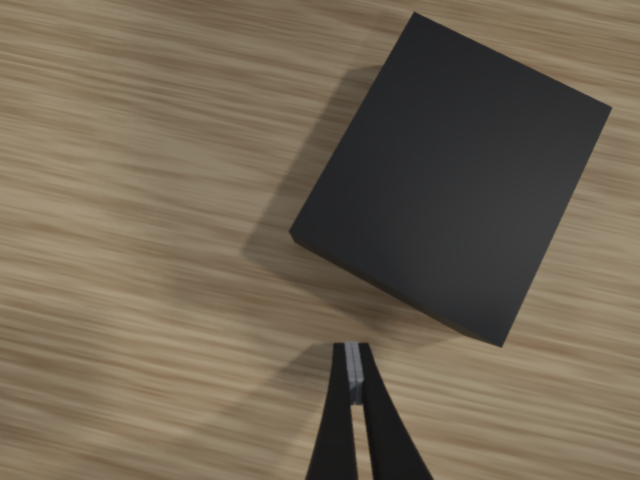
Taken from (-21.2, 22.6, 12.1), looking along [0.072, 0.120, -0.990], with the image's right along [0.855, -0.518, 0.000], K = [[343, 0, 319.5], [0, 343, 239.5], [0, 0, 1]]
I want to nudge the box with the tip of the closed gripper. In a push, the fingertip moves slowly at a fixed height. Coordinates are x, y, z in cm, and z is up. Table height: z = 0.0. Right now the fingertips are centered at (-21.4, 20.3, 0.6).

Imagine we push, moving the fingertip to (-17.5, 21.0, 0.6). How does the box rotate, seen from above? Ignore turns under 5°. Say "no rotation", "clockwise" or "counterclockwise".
counterclockwise
